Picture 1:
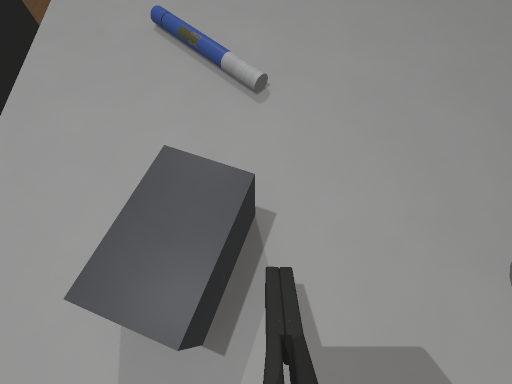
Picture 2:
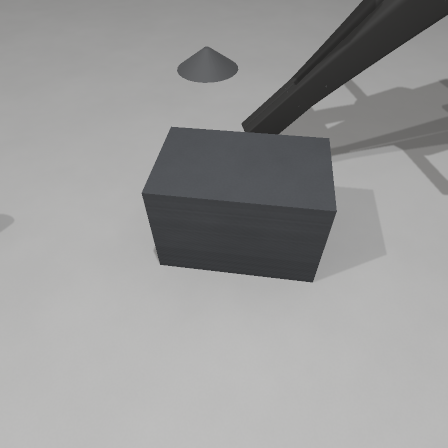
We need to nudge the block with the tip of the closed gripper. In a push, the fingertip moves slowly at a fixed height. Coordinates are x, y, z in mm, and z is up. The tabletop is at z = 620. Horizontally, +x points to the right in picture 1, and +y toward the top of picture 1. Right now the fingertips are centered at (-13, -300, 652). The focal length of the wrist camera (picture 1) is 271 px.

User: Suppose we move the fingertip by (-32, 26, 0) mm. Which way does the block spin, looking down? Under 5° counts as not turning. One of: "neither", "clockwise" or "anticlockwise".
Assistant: anticlockwise
